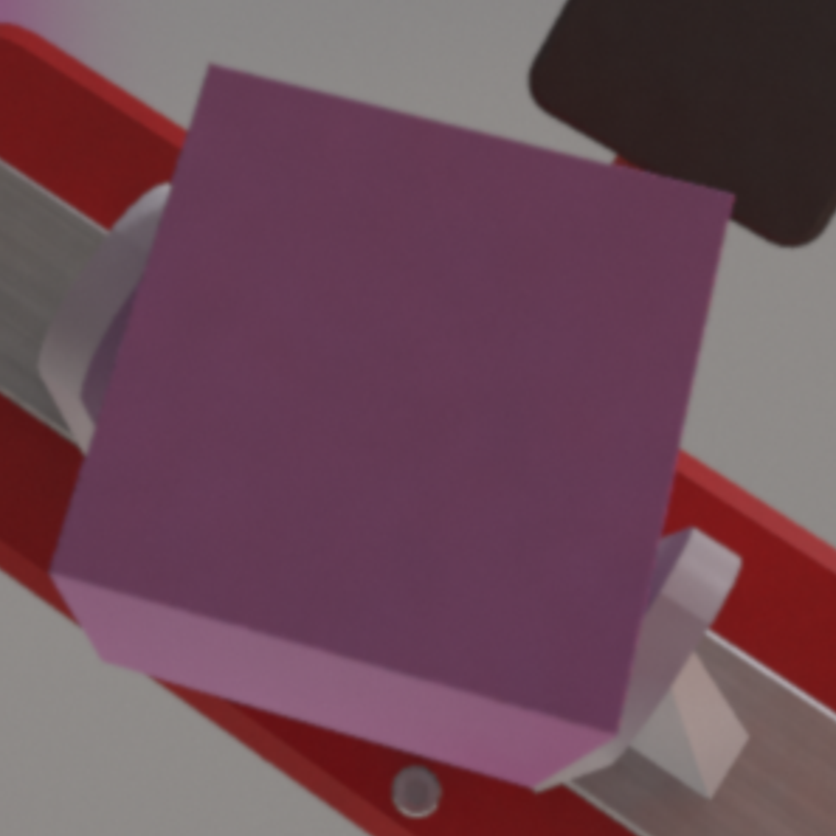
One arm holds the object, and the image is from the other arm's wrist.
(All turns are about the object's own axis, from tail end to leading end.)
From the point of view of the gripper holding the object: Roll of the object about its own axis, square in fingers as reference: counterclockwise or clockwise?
clockwise

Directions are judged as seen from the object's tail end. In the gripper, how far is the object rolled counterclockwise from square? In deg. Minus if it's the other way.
-19

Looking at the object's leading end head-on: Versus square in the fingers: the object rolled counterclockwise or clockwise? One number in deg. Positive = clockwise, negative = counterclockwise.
-19

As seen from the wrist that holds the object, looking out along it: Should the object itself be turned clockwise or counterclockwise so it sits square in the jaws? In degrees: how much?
19° counterclockwise
